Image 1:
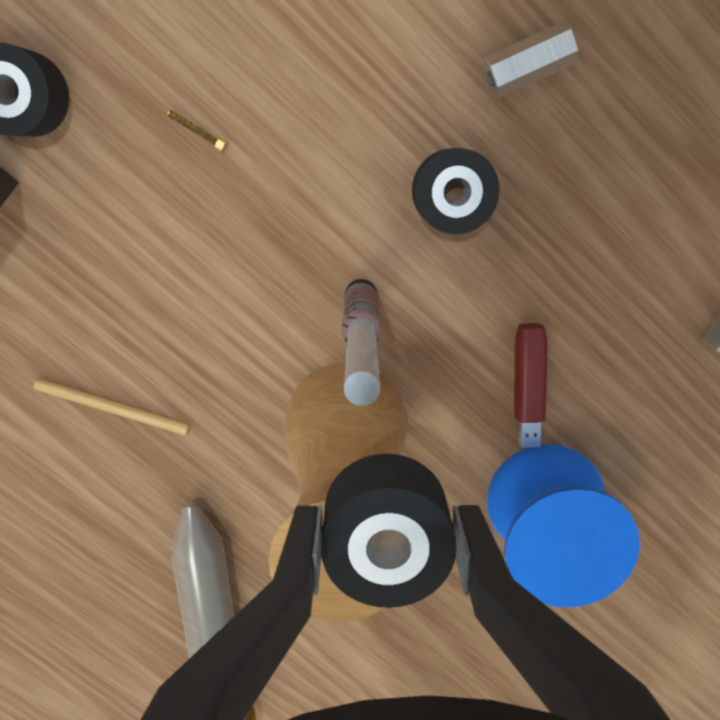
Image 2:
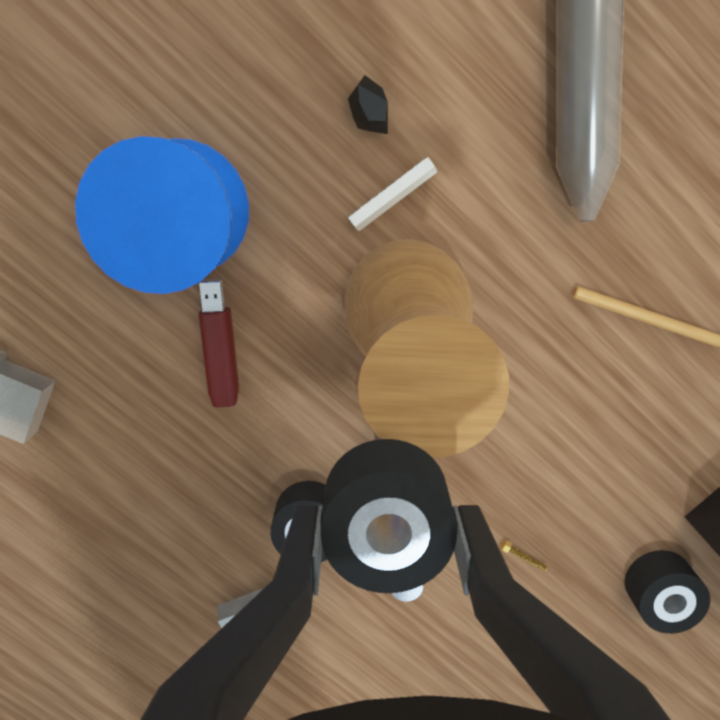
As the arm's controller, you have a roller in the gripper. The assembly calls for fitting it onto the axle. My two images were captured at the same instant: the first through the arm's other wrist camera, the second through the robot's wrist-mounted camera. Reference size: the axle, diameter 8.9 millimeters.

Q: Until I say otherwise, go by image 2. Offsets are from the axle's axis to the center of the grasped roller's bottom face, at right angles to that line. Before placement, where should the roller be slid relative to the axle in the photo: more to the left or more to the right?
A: It should be slid more to the right.
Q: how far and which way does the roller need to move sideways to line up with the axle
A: 3 mm right
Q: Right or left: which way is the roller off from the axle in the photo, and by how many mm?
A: Left, 3 mm
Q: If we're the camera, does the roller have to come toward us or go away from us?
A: away from us
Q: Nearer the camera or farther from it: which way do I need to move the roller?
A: Farther from it.
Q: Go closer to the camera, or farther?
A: Farther.
